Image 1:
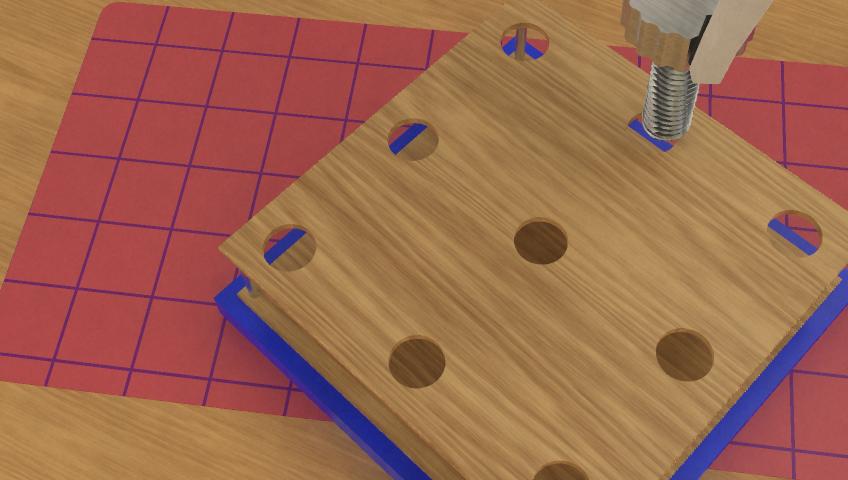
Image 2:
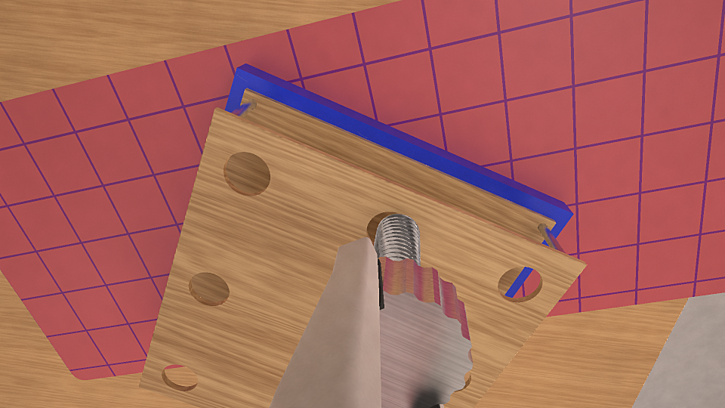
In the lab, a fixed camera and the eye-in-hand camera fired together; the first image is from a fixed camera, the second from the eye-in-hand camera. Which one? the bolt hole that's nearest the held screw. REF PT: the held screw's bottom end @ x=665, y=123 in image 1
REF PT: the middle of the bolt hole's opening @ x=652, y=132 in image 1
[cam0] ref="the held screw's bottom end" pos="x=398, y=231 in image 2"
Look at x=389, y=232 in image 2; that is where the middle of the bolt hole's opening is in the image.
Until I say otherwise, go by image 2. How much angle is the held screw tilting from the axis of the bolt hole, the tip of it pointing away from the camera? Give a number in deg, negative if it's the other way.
1.3

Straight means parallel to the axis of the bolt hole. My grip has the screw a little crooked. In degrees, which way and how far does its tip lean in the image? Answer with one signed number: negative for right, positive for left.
-2.7°

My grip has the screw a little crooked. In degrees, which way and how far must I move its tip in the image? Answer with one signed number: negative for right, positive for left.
2.7°

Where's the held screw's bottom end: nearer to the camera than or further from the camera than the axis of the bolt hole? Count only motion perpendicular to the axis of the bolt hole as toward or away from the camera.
Nearer

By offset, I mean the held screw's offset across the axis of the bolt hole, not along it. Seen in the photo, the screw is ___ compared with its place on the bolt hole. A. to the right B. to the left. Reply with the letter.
A

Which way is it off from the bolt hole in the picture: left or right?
Right
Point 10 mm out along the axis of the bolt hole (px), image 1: x=656, y=118
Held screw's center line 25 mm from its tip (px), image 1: x=673, y=84
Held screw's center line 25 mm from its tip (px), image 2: x=396, y=260
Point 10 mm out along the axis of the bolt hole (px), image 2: x=389, y=242
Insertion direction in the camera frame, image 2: [0.06, -0.43, 0.90]
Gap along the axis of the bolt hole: 5 mm
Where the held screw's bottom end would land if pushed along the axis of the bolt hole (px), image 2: x=397, y=226
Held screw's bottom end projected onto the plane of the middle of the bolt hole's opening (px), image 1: x=663, y=129

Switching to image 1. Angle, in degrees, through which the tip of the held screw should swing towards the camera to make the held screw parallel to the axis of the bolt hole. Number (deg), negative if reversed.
-1.3
